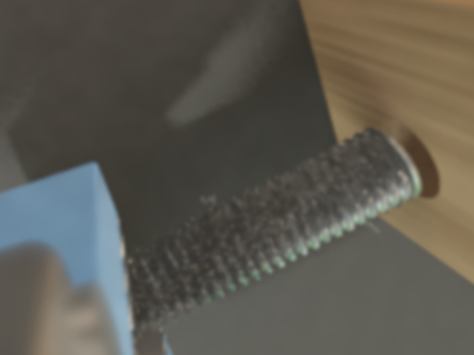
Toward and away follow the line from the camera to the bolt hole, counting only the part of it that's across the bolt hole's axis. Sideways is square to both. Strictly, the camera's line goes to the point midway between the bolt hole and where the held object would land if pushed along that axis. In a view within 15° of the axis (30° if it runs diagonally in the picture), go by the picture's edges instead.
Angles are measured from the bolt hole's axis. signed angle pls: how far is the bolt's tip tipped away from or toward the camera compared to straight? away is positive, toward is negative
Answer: -2.0°
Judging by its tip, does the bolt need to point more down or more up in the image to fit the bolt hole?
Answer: down
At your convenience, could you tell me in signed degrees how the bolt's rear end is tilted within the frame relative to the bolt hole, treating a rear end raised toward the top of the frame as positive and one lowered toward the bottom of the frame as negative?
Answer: -3.4°
